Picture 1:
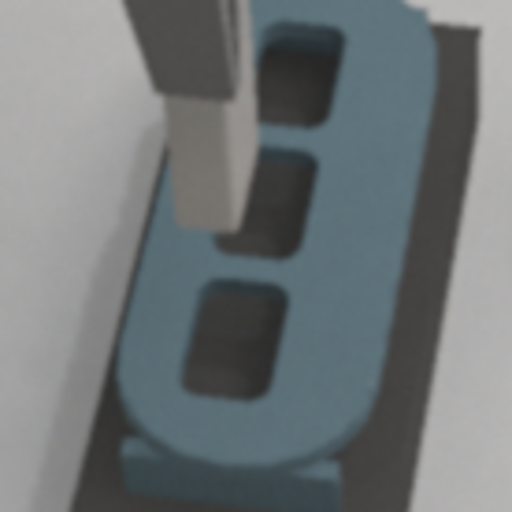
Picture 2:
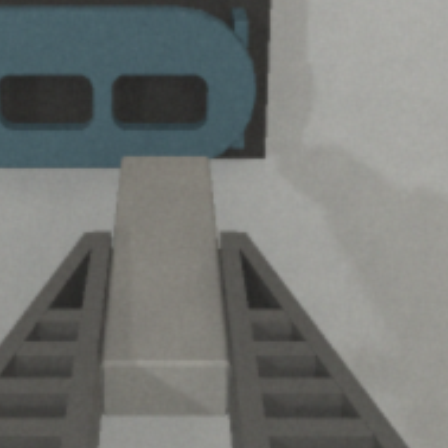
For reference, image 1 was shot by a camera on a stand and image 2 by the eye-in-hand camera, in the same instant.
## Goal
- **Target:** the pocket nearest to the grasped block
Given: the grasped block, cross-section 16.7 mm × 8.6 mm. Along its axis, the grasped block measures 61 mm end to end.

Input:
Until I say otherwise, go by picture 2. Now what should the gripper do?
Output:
It's lined up and straight, so guide it straight in.
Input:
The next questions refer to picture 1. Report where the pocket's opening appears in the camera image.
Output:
(234, 338)
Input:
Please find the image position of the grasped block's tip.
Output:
(217, 184)
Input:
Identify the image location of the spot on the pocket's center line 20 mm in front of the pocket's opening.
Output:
(226, 254)
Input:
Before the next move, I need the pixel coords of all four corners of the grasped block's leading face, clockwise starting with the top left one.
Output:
(201, 138), (254, 144), (234, 232), (179, 226)
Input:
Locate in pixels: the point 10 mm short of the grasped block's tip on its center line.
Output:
(213, 137)
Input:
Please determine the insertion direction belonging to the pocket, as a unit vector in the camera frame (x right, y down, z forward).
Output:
[0.03, 0.61, 0.79]
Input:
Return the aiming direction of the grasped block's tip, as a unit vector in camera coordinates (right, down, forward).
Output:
[0.02, 0.61, 0.79]
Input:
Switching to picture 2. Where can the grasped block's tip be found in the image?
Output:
(165, 176)
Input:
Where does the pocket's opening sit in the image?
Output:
(159, 102)
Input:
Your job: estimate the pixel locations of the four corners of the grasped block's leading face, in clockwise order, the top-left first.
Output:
(123, 158), (206, 158), (206, 193), (124, 193)
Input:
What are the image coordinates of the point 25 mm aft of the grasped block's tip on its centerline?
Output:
(165, 244)
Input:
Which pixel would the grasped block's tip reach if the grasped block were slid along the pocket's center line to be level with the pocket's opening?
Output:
(165, 102)
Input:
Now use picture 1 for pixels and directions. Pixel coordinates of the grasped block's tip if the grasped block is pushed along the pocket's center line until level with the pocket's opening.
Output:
(232, 345)
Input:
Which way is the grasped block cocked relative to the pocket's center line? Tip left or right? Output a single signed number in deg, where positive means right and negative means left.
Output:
-0.3
